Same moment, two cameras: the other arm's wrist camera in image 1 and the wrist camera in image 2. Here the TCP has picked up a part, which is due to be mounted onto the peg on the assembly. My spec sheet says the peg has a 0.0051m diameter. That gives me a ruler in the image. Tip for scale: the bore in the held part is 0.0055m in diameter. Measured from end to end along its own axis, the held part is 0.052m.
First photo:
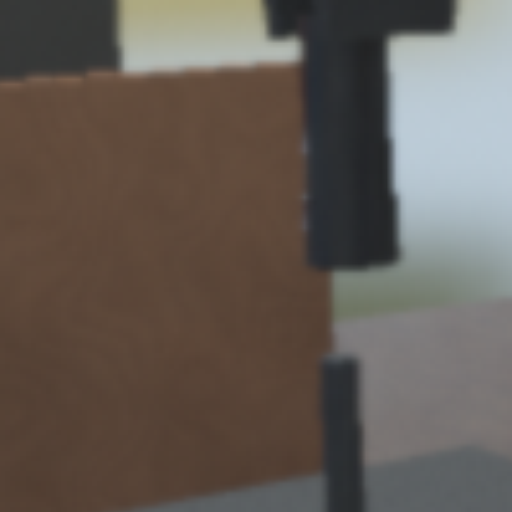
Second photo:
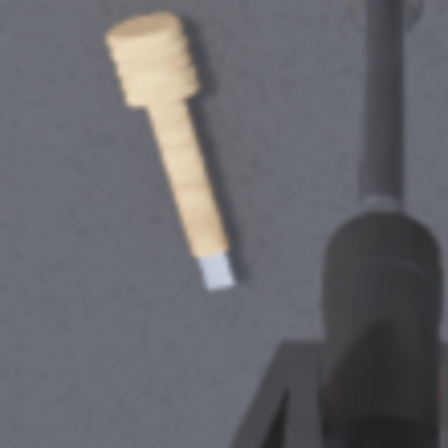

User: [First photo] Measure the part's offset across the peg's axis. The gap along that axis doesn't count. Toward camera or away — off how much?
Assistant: 1 mm away from the camera.

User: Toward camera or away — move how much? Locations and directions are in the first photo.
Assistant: 1 mm toward the camera.

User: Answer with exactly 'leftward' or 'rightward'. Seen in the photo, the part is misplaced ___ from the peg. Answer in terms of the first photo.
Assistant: rightward

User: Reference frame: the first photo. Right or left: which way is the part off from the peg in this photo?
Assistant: It's off to the right.
